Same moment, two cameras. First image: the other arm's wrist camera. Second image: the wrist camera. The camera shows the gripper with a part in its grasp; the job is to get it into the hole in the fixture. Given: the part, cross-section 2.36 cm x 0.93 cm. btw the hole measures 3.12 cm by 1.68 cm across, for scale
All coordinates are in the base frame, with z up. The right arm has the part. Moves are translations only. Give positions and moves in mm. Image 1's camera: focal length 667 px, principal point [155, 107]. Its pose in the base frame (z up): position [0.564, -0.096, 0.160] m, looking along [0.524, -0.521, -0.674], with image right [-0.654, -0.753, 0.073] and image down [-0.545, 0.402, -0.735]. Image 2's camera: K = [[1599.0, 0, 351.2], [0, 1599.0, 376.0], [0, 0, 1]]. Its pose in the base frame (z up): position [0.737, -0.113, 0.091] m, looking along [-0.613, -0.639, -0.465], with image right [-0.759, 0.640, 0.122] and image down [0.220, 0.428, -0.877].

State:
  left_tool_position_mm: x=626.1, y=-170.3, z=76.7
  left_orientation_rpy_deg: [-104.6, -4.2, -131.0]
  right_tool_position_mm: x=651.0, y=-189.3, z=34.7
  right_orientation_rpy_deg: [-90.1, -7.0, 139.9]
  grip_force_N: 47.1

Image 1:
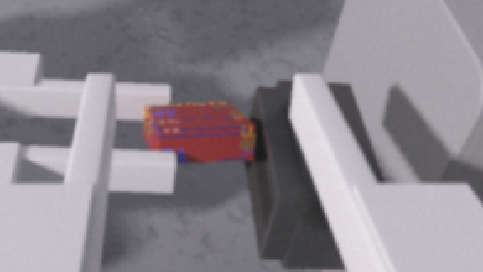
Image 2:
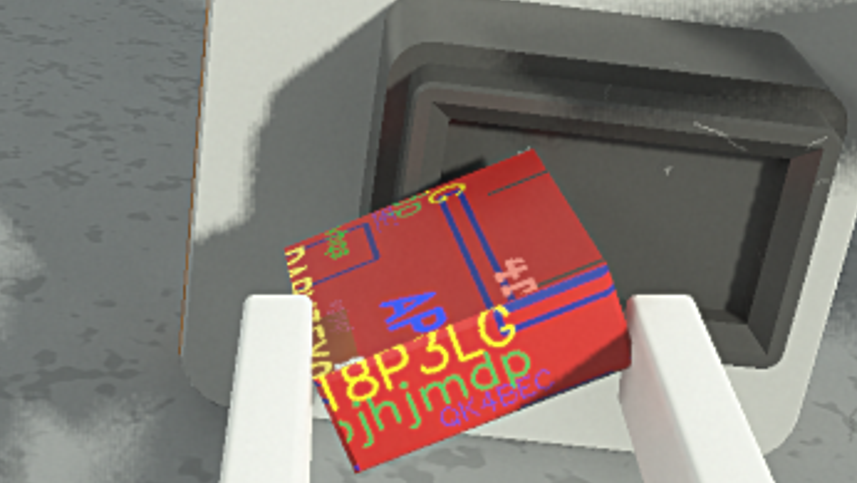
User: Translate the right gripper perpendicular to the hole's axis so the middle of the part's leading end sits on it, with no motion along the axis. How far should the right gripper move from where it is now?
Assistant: x=-12.6, y=10.6, z=2.0
